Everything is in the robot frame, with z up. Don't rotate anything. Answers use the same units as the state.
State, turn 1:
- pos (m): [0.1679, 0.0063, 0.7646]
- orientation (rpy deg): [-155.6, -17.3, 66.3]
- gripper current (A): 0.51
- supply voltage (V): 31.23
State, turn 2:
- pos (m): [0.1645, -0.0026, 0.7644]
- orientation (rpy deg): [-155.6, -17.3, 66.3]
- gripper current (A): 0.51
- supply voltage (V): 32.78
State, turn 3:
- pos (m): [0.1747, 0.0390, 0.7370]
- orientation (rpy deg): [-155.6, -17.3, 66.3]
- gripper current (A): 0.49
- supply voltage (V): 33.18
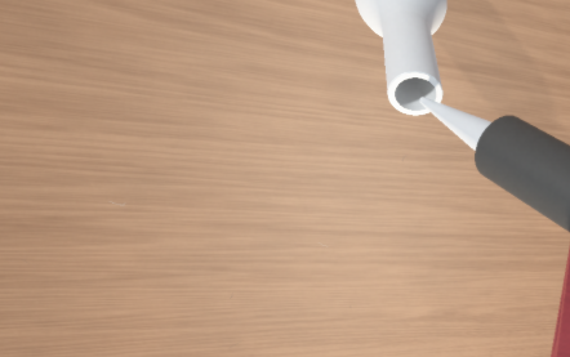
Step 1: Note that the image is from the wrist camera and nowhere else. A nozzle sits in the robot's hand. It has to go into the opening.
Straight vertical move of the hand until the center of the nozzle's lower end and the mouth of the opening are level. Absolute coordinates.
[0.1747, 0.0390, 0.7362]

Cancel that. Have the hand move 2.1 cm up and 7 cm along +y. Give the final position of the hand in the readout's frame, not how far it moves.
[0.1747, 0.1090, 0.7580]
